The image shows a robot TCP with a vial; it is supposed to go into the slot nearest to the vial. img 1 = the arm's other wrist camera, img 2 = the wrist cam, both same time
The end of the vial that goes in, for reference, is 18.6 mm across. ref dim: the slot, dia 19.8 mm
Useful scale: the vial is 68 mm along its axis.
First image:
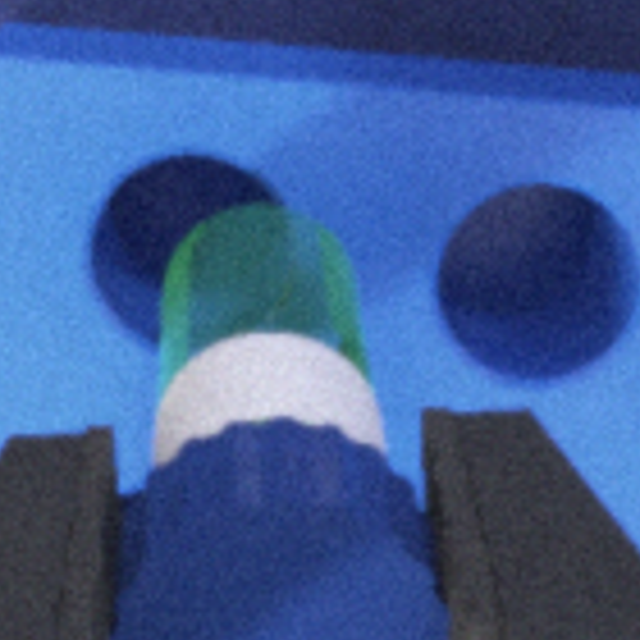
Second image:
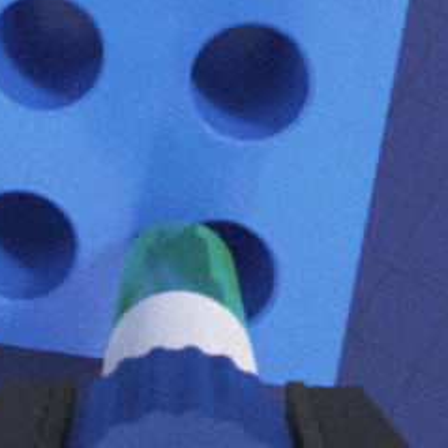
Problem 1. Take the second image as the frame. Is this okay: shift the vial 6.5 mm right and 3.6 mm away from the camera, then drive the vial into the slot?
Not yet. Swing the vial's rear end 8.7° away from the camera, pivoting on its leading end. Then make that move, and push it straight in.
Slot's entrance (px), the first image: x=190, y=254
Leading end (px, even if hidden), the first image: x=260, y=292
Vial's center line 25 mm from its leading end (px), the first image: x=265, y=396
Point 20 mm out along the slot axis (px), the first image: x=183, y=298
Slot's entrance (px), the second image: x=217, y=278
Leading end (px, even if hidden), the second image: x=178, y=274
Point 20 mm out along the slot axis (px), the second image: x=225, y=344
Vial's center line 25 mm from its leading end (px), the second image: x=179, y=337
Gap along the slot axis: 4.9 mm
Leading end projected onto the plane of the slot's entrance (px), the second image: x=178, y=260
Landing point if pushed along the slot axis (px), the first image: x=259, y=281
